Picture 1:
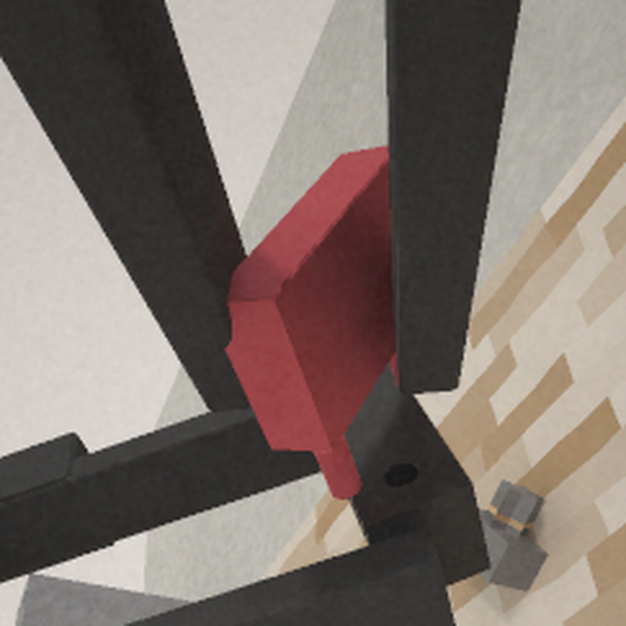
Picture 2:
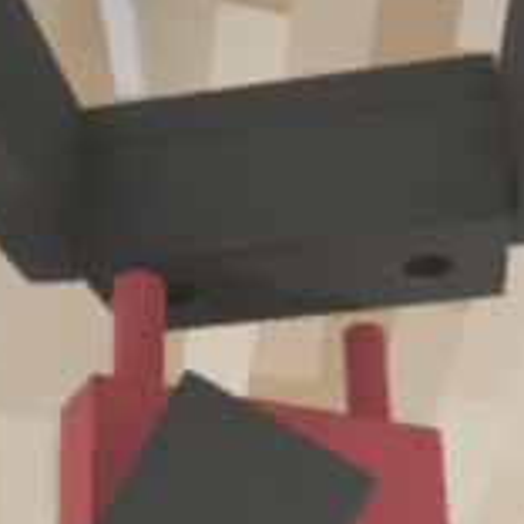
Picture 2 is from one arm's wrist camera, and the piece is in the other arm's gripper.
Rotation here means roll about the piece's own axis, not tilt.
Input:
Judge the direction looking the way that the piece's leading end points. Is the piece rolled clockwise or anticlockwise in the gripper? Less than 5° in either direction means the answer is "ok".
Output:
Clockwise

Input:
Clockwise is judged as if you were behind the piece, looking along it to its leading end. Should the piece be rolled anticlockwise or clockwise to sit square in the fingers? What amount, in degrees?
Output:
Anticlockwise, 25°

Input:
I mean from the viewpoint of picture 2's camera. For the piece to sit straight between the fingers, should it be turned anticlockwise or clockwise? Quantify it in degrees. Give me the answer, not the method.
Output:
Anticlockwise, 25°

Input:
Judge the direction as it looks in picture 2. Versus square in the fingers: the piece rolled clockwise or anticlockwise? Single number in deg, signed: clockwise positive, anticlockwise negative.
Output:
25
